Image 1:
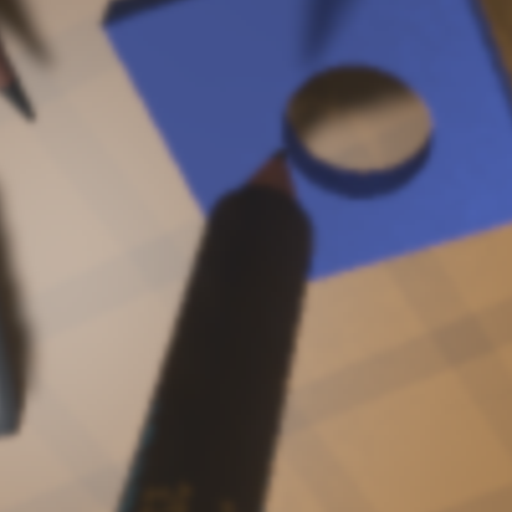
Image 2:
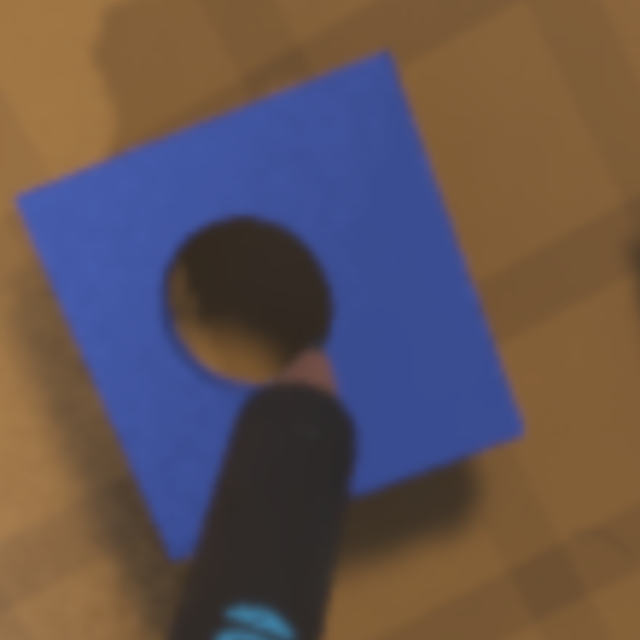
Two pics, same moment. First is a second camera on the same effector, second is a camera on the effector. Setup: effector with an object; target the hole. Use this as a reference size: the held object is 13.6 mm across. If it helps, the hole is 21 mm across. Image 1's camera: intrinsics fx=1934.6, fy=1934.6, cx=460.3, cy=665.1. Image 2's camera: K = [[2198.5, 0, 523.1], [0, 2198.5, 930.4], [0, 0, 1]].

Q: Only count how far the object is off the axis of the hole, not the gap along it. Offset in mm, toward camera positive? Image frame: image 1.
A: 1.1 mm
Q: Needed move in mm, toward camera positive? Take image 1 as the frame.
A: -1.1 mm
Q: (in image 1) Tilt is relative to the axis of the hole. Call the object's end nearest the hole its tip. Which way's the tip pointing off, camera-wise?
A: Away from the camera.
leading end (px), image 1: x=280, y=153
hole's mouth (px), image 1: x=357, y=133
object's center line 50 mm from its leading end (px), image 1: x=239, y=317
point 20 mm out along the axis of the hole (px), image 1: x=347, y=216
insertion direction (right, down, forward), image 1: [0.03, -0.73, 0.68]
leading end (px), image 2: x=318, y=345
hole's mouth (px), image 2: x=246, y=306
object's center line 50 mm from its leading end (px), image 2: x=272, y=532
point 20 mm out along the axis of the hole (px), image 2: x=225, y=334
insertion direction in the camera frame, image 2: [0.00, -0.42, 0.91]
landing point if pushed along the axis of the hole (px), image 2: x=325, y=331
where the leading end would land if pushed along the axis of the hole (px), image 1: x=287, y=114
